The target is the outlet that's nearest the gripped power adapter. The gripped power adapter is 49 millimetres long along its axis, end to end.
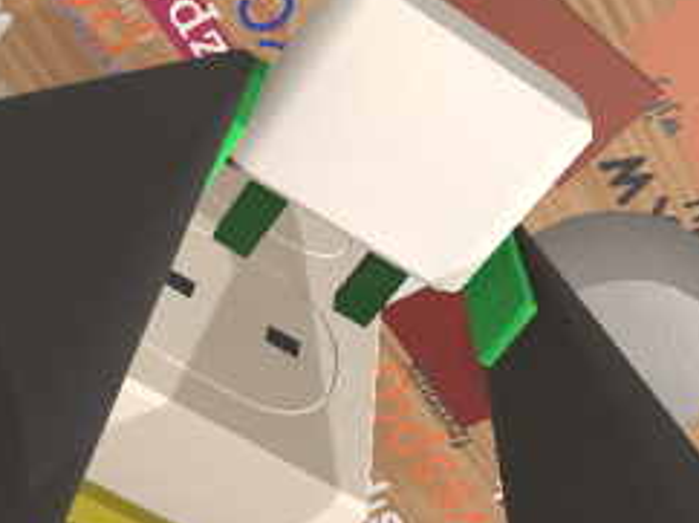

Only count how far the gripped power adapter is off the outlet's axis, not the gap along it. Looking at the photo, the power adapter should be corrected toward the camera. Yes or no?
No
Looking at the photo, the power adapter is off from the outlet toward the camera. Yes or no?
Yes
